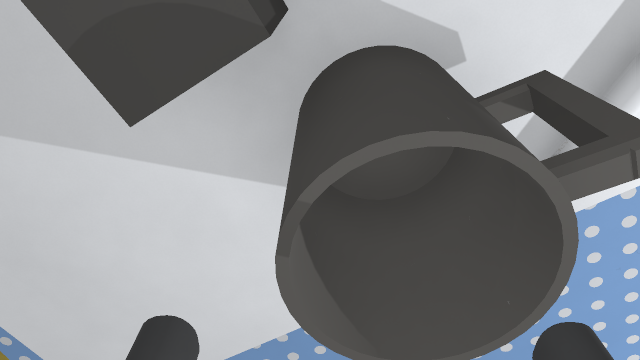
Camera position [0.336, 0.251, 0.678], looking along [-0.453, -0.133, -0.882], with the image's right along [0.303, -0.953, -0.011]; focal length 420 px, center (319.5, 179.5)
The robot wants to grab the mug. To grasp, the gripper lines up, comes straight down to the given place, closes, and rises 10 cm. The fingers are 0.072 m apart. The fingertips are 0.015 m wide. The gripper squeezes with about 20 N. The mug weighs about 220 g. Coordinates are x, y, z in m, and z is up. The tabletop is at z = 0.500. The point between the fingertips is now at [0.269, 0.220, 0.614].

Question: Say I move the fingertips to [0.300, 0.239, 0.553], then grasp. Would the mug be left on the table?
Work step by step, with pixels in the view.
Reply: Open fingertips: [210, 93] and [447, 96]
Their height above the table: 0.053 m
Way in: a finger hits the mug at [531, 178].
Answer: Yes

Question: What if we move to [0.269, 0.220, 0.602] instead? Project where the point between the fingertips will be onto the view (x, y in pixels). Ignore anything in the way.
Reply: [361, 300]
